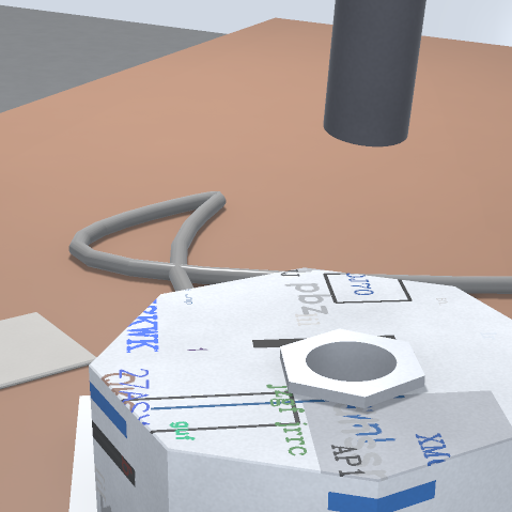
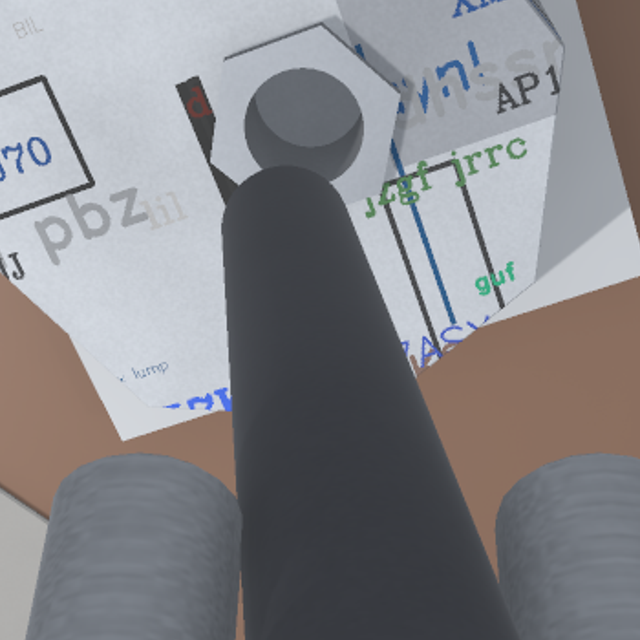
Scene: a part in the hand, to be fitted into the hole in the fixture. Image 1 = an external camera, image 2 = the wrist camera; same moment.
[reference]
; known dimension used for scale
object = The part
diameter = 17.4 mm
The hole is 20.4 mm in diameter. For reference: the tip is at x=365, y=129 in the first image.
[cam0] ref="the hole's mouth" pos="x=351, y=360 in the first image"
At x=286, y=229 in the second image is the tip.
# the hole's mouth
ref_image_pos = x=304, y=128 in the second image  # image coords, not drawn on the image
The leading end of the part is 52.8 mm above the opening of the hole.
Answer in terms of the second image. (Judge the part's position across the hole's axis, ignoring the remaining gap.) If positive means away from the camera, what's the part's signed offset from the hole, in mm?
-1 mm

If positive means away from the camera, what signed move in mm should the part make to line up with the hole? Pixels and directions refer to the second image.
+1 mm

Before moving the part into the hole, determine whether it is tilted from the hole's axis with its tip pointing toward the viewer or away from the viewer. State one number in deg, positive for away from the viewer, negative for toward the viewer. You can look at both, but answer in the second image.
6

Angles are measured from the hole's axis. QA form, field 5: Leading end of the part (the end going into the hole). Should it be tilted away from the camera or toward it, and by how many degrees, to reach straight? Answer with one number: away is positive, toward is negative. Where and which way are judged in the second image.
-6°
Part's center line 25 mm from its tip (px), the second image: x=298, y=283
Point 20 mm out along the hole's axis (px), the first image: x=355, y=277
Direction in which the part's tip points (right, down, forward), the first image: [-0.14, 0.85, 0.51]

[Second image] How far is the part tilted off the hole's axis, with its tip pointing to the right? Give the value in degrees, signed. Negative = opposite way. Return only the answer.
-6
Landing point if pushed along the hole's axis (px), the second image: x=302, y=124
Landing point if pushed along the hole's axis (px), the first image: x=355, y=360
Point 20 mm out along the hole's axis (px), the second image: x=298, y=164
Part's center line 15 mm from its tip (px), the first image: x=373, y=58

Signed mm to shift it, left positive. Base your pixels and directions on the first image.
1 mm

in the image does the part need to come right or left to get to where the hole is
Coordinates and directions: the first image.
left
